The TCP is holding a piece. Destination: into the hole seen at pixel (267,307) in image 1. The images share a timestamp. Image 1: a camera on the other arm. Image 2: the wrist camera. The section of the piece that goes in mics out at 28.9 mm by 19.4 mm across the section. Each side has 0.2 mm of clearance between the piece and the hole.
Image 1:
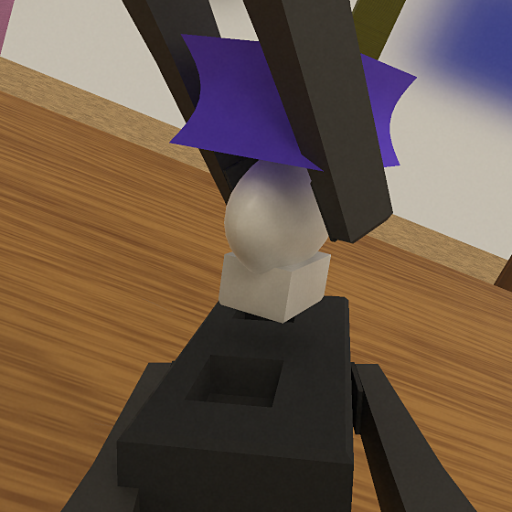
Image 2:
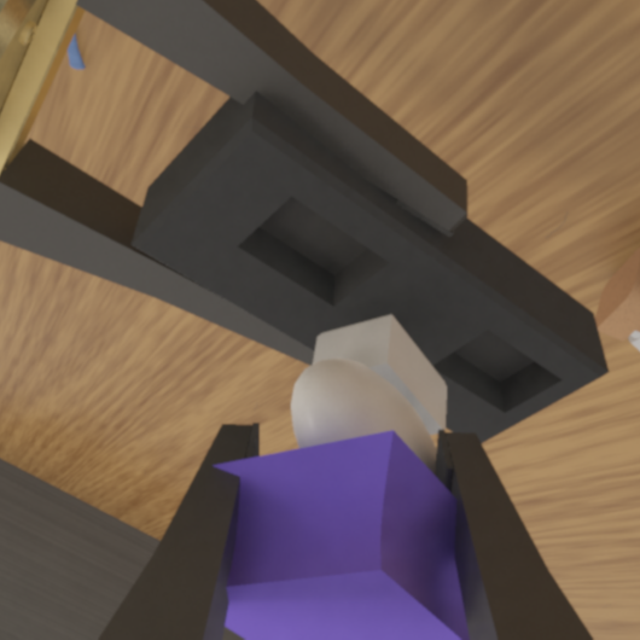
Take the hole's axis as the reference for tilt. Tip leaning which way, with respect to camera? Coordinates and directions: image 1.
Away from the camera.
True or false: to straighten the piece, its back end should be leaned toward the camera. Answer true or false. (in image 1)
false
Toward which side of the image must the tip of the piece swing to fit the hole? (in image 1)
Right
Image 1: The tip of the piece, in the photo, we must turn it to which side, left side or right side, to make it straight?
right
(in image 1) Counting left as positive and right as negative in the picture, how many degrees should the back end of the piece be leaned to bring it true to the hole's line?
6.7°
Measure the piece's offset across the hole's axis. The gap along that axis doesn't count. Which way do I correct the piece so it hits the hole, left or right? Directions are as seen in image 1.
left
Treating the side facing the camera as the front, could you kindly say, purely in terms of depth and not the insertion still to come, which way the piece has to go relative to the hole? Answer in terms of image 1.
Toward the back
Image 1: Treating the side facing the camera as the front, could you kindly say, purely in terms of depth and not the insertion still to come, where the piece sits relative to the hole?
In front of it
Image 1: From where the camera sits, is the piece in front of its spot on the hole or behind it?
in front
